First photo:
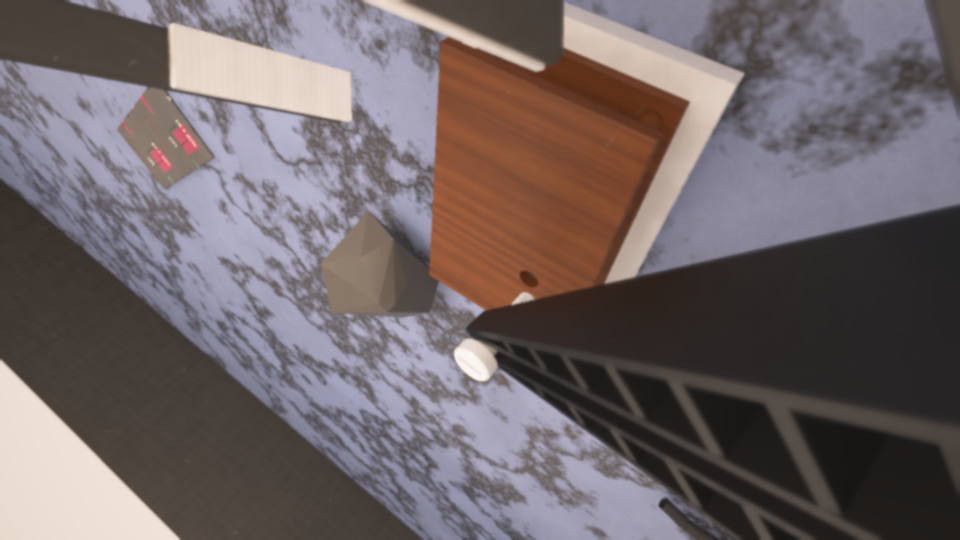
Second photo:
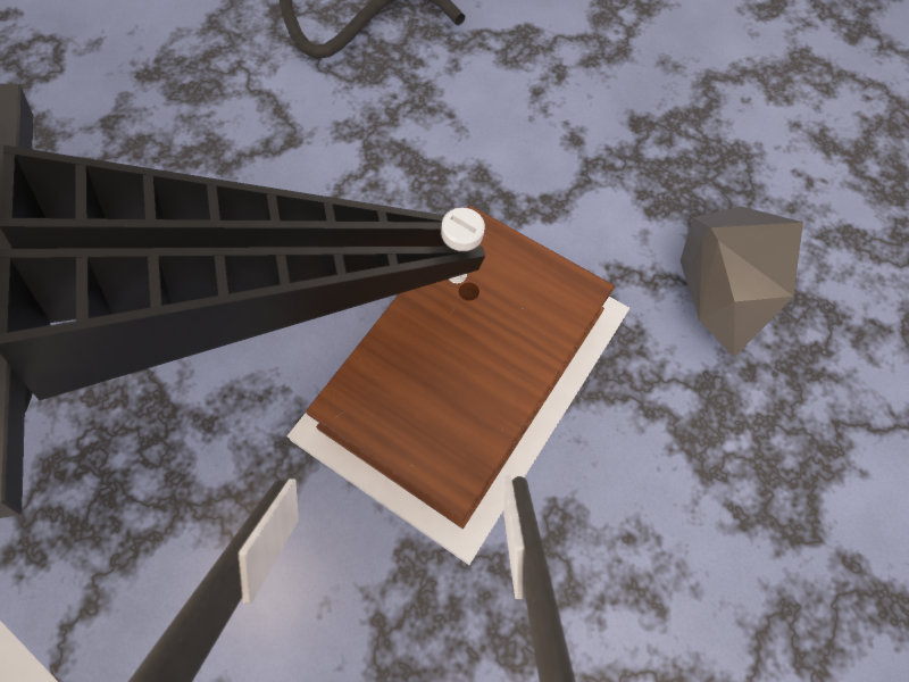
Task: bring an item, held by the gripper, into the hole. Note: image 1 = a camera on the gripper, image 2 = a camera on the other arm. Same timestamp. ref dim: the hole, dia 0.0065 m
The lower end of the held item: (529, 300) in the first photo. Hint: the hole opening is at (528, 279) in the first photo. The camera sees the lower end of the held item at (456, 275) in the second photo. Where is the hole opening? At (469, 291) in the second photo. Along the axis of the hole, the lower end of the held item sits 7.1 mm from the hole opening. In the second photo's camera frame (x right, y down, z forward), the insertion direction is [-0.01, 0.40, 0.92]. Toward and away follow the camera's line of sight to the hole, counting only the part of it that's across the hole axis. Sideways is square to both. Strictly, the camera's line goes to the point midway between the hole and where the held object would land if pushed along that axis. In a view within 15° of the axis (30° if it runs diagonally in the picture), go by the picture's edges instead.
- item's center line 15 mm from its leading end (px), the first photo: (497, 335)
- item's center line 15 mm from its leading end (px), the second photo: (460, 248)
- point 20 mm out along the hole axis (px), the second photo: (470, 258)
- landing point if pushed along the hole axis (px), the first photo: (541, 285)
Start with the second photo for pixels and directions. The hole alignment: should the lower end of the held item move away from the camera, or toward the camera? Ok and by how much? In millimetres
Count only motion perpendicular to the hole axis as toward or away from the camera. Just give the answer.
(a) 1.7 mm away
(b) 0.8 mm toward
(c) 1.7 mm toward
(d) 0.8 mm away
c
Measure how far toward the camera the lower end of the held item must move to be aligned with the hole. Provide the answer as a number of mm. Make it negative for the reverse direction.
1.7
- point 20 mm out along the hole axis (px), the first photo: (491, 323)
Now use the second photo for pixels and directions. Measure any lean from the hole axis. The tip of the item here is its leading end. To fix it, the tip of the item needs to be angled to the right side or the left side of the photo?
It needs to be angled to the right side.
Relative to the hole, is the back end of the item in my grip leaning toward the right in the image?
Yes
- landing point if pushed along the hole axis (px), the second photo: (456, 286)
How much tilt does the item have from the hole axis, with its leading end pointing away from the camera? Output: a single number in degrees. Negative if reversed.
-1
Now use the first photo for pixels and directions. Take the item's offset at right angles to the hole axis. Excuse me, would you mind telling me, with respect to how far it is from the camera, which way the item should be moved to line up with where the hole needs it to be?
Farther from the camera
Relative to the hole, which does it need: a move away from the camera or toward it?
away
